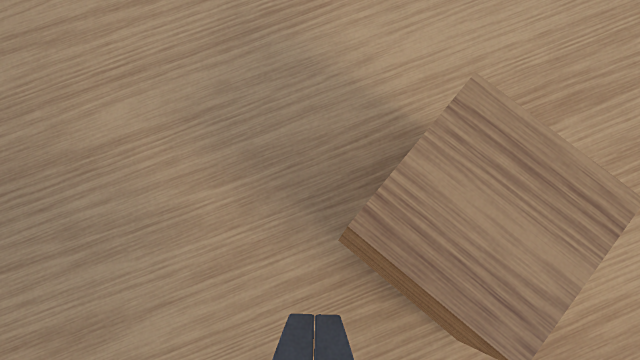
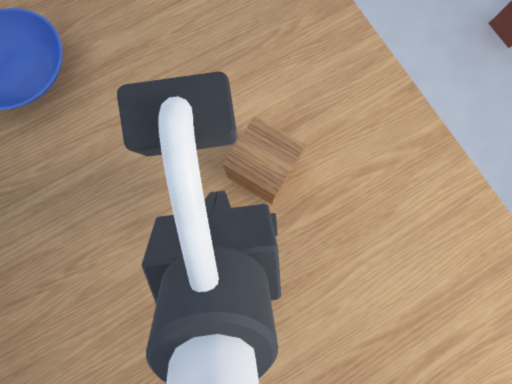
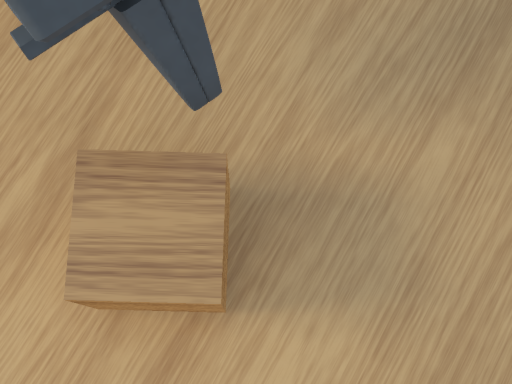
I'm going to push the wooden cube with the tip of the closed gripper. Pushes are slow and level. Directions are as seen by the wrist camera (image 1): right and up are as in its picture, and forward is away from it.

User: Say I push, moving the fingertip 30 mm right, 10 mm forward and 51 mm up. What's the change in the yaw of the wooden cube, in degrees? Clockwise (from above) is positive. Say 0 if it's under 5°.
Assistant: 46
